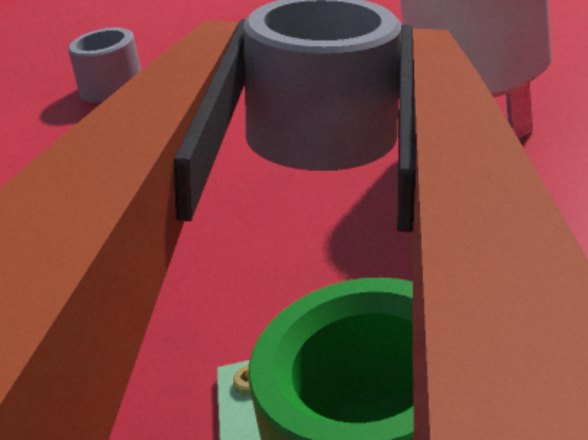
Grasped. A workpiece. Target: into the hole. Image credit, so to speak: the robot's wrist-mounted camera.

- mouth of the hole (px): [363, 352]
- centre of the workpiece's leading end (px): [321, 133]
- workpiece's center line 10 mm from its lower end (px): [322, 58]
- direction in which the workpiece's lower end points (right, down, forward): [-0.02, 0.95, 0.30]
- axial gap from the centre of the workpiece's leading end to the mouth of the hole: 29.2 mm
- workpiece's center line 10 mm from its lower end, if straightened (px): [309, 60]
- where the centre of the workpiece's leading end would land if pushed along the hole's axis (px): [352, 324]

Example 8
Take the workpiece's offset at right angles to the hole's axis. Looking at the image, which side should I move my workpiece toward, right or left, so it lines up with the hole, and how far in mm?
Right, 0.9 mm

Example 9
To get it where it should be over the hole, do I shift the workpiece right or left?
right

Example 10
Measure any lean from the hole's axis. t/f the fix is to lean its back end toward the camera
true

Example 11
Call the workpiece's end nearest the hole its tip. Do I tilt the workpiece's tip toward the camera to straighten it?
No.

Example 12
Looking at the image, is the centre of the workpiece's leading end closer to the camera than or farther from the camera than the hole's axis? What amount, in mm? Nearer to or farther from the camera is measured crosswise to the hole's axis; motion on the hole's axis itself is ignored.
5.5 mm farther

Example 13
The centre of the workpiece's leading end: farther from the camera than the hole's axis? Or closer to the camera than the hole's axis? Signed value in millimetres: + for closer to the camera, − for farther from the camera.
-5.5

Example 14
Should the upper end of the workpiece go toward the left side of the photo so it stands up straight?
Yes
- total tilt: 9°
